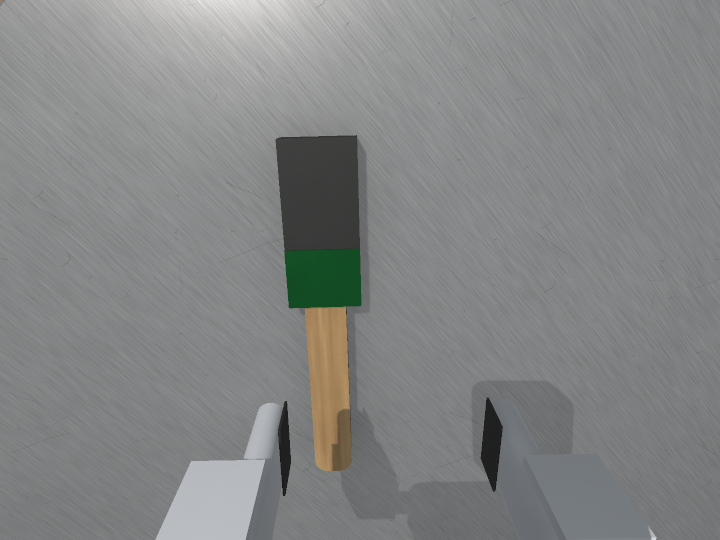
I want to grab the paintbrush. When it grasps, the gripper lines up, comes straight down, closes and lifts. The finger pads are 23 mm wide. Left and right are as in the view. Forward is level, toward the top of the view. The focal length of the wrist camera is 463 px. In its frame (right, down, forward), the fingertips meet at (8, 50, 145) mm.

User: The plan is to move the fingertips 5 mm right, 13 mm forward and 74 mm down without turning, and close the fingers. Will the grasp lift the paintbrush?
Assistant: No.

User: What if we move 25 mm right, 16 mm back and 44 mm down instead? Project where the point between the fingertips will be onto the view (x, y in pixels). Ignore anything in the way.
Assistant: (437, 391)

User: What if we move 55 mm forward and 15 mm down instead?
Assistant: (386, 249)

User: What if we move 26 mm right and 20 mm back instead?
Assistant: (464, 478)
